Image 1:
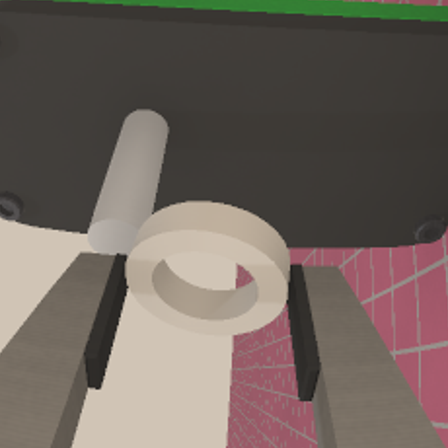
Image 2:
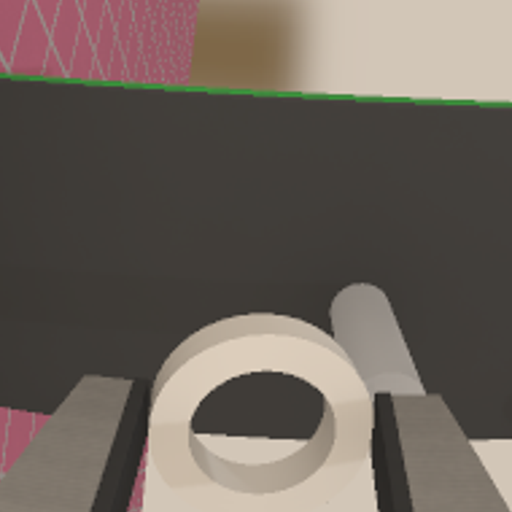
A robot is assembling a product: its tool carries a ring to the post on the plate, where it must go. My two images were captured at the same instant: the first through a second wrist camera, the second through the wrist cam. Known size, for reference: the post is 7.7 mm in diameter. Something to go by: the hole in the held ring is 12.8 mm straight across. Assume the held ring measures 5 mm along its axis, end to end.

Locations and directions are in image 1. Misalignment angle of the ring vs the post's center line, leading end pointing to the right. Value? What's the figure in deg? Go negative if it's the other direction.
7
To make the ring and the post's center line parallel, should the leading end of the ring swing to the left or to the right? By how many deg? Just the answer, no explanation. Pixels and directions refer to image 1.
left, 7°
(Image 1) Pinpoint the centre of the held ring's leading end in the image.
(212, 257)
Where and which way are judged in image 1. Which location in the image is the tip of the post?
(116, 240)
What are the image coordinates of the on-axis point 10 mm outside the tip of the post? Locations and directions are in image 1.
(101, 298)
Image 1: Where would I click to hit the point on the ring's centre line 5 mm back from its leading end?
(204, 286)
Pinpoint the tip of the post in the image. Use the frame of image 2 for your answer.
(387, 408)
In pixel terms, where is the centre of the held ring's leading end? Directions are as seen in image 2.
(256, 408)
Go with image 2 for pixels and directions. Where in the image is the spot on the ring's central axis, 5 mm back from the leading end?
(262, 433)
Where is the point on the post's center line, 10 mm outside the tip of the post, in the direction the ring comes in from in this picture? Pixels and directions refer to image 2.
(402, 461)
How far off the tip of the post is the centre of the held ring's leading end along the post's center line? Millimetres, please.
1 mm
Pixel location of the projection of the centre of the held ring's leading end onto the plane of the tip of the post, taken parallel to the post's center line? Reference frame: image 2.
(257, 401)
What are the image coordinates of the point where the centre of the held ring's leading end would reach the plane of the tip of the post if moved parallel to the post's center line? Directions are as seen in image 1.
(212, 250)
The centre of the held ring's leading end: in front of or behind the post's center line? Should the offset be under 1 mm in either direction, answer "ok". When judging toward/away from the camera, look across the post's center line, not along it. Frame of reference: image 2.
in front
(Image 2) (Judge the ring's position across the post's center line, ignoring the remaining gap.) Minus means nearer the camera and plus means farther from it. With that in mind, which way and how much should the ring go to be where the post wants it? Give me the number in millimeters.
+2 mm
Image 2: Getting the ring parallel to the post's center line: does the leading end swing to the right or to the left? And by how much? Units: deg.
right, 8°
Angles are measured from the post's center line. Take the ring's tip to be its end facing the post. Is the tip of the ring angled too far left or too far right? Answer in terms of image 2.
Too far left
